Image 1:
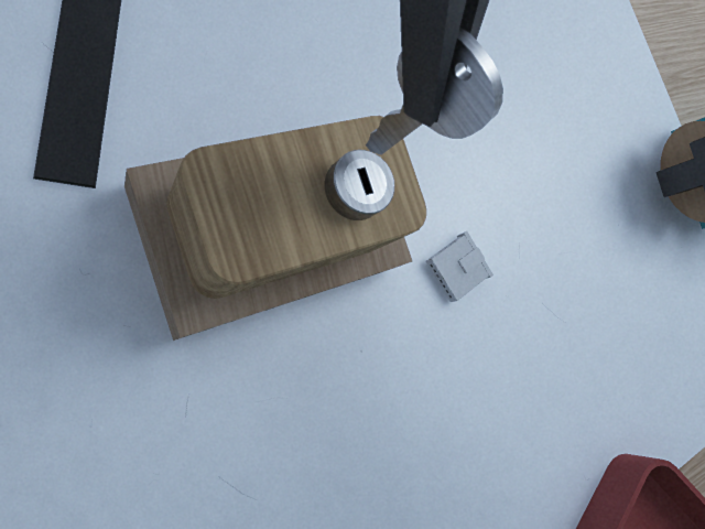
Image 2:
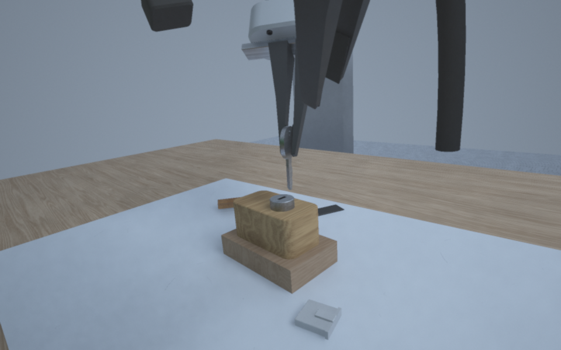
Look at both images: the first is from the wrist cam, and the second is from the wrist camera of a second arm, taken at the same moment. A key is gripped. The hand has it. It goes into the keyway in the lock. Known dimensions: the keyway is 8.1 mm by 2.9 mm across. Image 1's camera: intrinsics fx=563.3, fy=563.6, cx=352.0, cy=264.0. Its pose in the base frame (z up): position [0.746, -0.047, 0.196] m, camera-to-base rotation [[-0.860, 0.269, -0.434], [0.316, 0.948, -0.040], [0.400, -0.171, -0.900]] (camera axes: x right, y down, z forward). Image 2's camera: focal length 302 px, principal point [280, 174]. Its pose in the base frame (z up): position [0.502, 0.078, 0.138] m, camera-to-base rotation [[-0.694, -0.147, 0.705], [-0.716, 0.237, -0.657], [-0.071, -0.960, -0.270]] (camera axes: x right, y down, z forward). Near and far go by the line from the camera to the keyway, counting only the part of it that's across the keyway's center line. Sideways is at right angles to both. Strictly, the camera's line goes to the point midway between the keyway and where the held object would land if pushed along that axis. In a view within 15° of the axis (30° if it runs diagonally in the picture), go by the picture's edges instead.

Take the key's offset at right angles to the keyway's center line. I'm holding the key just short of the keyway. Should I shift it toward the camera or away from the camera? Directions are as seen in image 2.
I should shift it toward the camera.

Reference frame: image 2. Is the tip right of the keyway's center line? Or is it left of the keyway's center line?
Right

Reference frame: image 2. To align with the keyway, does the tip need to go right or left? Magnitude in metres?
0.0073 m left

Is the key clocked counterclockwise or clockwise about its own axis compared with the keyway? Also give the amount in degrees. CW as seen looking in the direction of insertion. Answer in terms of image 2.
24° counterclockwise

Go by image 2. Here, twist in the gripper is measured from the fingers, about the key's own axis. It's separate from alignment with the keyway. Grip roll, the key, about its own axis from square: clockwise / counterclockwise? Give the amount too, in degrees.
6° clockwise

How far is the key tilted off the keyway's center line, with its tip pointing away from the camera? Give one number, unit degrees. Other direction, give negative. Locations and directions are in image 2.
1
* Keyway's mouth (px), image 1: [365, 181]
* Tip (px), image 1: [370, 146]
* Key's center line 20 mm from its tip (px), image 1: [406, 117]
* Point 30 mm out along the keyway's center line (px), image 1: [418, 142]
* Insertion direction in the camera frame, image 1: [-0.40, 0.17, 0.90]
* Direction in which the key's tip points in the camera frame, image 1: [-0.42, 0.17, 0.89]
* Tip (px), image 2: [290, 189]
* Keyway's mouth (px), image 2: [281, 198]
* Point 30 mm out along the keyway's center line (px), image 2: [279, 161]
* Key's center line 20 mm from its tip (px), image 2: [289, 165]
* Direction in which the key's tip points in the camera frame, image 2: [0.06, 0.96, 0.29]
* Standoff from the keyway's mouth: 0.0054 m
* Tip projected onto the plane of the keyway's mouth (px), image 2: [290, 195]
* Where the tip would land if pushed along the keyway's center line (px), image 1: [362, 152]

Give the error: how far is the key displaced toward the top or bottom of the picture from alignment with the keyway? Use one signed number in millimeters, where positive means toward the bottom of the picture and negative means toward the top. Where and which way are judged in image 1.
-6.9 mm

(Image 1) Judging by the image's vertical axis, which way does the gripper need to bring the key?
Down
